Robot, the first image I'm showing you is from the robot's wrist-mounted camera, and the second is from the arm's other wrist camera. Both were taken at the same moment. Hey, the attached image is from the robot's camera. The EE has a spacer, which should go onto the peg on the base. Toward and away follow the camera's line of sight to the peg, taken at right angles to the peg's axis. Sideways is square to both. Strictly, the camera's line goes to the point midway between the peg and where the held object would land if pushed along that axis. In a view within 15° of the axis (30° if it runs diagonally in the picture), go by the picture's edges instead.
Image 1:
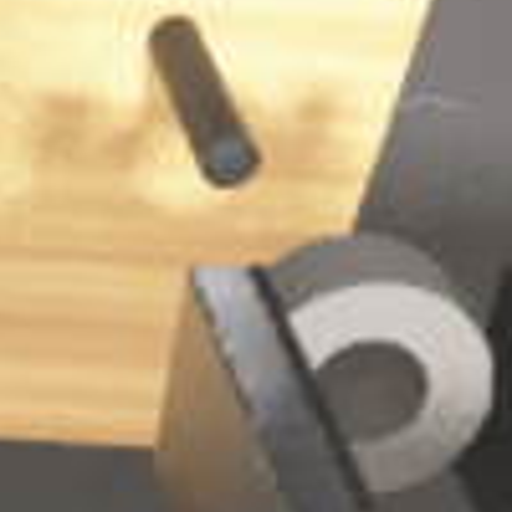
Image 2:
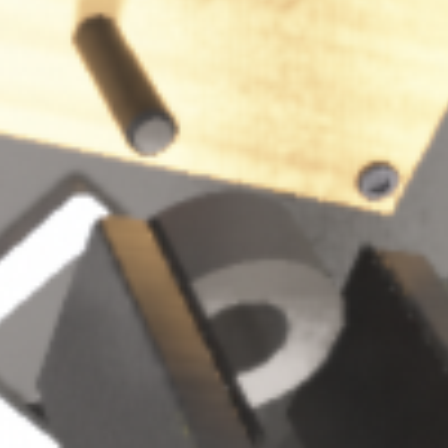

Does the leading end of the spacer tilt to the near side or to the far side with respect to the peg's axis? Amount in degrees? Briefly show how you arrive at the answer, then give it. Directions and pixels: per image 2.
If it were straight, the spacer would be seen about 35° from end-on
It's seen about 46° from end-on
Its back end leans 46 - 35 = 11° to the far side, so its leading end points to the near side
Final answer: Near side, 11°
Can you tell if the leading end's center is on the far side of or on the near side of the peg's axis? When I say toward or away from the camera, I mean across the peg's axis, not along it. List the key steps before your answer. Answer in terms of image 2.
Image 2: leading end at [201, 268], peg at [153, 136]
Image 1: leading end at [342, 336], peg at [231, 167]
Let g be the gap along the axis, d the offset away from image 2's camera, and s the offset to the right in image 2
s ≈ -2.7 mm
In image 2 it looks 16.1 mm out along the axis: 0.52 g + 0.86 d + 0.01 s = 16.1
In image 1 it looks 20.4 mm out along the axis: 0.55 g - 0.81 d + 0.18 s = 20.4
Solving: g = 34.7 mm, d = -2.2 mm
Final answer: Near side
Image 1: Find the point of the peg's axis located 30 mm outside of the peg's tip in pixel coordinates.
[296, 312]
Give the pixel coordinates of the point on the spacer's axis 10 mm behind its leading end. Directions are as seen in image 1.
[362, 380]
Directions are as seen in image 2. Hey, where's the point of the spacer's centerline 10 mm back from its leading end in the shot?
[231, 326]
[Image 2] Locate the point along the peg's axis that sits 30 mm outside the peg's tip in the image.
[219, 250]
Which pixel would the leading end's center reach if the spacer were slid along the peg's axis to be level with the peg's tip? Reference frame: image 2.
[128, 134]
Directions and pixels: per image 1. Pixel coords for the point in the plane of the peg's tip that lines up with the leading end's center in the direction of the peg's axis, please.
[261, 166]
